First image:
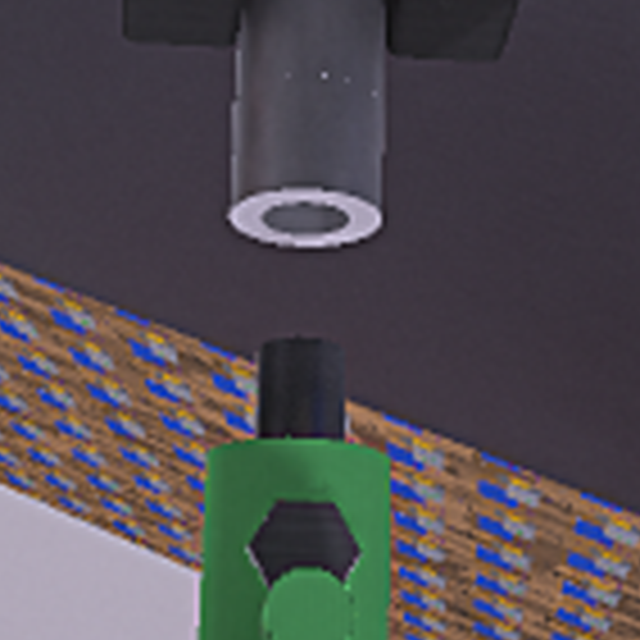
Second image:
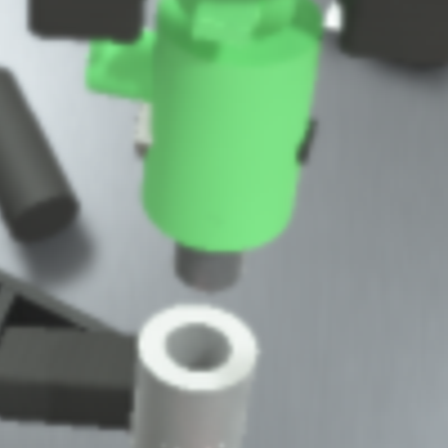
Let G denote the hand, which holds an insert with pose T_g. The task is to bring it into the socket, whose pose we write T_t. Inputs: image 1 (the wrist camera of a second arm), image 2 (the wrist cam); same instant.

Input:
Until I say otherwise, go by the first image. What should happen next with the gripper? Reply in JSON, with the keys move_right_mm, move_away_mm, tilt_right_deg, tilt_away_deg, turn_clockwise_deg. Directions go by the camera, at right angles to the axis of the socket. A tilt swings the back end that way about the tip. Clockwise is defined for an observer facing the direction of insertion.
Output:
{"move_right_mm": 0.0, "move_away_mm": 0.0, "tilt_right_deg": 0, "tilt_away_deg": 0, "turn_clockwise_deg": 0}
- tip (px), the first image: x=301, y=349
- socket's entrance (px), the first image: x=305, y=219
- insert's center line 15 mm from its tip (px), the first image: x=296, y=527
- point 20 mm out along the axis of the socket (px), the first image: x=298, y=447
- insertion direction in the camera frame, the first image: [0.05, -0.96, 0.27]
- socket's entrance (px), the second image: x=198, y=347
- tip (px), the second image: x=207, y=269
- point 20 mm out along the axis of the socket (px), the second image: x=215, y=208
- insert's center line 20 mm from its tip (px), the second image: x=227, y=114
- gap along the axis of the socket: 12 mm
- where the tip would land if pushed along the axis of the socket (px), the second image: x=198, y=347
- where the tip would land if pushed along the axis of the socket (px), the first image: x=305, y=219

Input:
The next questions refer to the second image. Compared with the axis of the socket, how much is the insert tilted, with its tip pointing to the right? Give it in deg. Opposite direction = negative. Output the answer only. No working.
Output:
0
